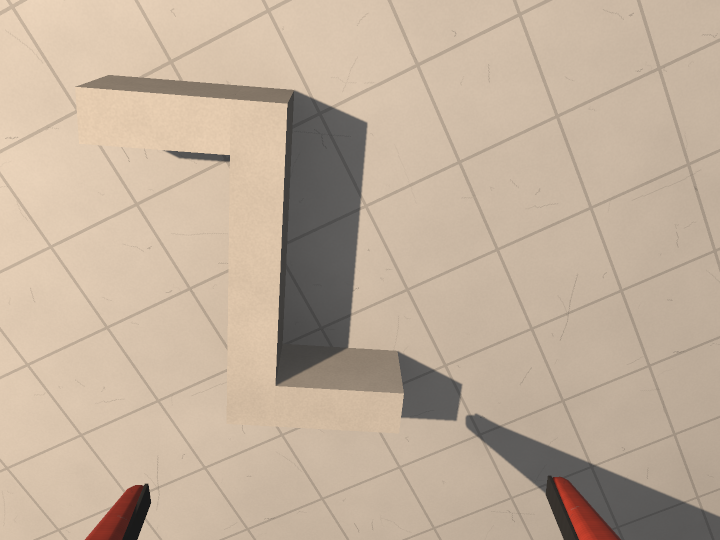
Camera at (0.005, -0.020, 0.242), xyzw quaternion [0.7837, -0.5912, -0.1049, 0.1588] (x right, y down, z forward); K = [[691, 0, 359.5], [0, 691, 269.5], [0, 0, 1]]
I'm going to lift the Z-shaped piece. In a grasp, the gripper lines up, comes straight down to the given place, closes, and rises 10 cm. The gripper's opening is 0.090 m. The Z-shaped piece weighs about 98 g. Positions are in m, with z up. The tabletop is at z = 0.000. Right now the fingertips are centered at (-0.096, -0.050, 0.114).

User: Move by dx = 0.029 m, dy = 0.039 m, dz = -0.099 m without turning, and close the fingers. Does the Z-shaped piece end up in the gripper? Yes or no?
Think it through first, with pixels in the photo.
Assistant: Open fingertips: (126, 204) and (393, 201)
Their height above the table: 0.015 m
Way in: clear.
The fingers overlap it by 0.016 m from their tips.
Width at the pads: 0.016 m
Once gripped, the pads press on it about 5° from head-on.
Weight: about 98 g
Center of mass: (259, 261), 0.021 m horizontally from the middle of where it's gripped
The pads can hold that.
Answer: Yes
